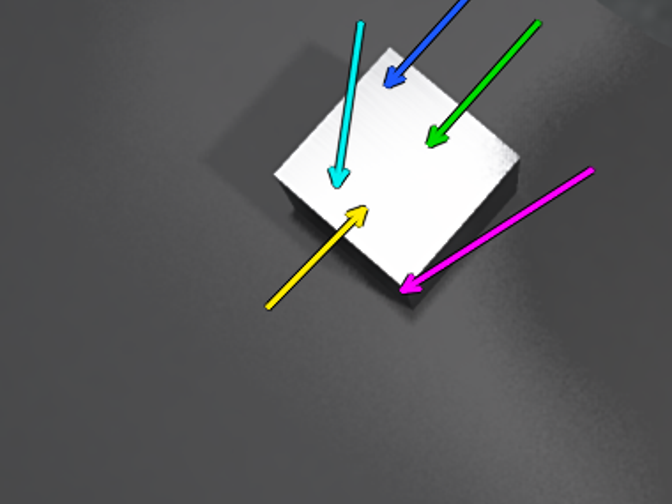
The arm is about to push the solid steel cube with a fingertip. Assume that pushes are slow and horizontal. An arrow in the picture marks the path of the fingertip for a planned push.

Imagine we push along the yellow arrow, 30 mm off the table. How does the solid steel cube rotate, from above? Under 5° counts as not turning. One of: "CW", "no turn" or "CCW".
no turn
